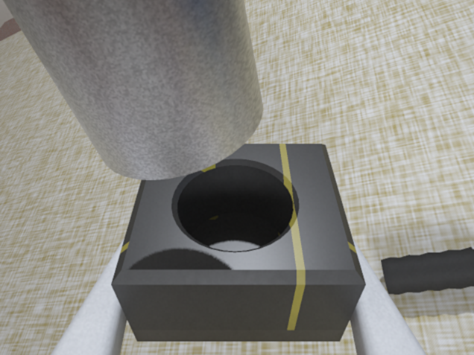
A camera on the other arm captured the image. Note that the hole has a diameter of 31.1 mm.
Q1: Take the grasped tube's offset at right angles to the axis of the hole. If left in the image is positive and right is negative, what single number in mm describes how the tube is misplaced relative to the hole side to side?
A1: +10.7 mm
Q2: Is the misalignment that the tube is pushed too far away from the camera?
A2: No
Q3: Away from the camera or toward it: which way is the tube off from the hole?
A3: toward
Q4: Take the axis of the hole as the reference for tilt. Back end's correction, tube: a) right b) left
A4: a
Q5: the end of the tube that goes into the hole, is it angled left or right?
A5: right
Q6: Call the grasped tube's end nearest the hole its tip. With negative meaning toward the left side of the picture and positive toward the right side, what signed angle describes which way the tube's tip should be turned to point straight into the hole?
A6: -11.5°
